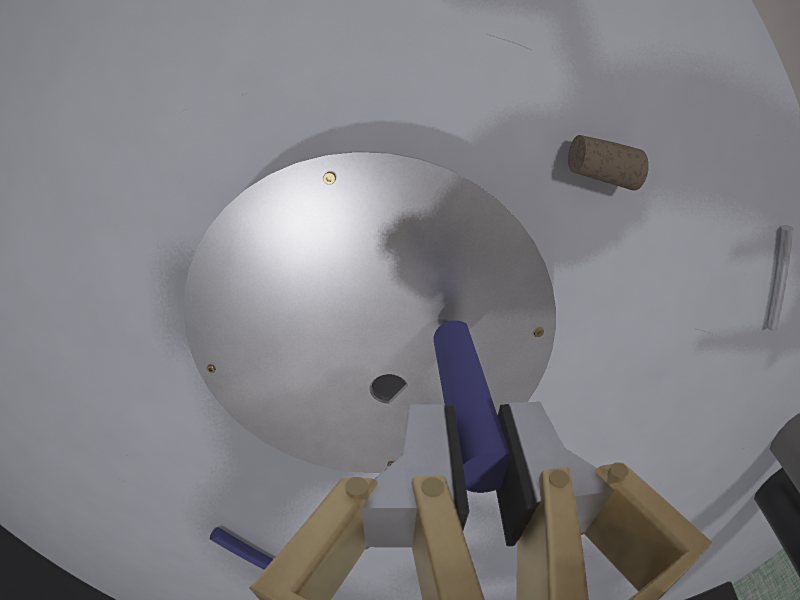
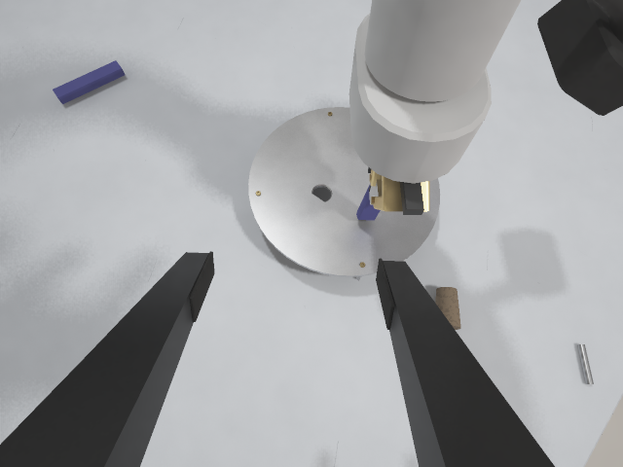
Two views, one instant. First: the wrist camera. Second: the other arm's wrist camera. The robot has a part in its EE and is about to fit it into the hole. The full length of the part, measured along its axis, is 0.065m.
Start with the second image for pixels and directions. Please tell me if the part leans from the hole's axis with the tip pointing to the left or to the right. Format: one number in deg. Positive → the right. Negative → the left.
-3
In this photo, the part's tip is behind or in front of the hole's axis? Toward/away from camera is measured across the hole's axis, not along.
in front
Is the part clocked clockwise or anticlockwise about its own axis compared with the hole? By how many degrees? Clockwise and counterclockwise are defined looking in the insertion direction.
anticlockwise, 36°
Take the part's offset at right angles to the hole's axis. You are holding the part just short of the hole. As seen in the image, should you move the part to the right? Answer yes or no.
No
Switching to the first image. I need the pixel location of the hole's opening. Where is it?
[389, 389]
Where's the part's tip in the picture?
[453, 338]
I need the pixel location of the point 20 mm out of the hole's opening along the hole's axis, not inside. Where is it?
[388, 421]
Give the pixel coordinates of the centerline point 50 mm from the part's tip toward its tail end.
[477, 431]
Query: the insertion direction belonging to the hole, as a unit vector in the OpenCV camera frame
[-0.01, -0.49, 0.87]
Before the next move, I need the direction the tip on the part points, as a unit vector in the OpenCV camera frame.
[-0.02, -0.44, 0.90]
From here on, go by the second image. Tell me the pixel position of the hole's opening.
[321, 193]
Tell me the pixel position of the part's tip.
[366, 215]
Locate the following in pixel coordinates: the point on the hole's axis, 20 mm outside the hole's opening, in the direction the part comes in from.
[323, 180]
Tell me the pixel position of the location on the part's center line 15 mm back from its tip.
[370, 206]
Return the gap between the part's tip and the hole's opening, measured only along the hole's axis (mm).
10.0 mm
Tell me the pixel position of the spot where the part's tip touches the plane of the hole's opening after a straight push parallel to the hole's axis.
[364, 220]
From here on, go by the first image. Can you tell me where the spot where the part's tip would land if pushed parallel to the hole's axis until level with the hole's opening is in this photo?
[450, 324]
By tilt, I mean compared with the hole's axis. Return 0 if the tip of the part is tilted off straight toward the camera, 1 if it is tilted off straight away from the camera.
1
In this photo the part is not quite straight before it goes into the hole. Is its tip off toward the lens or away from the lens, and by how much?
Away from the lens, 3°
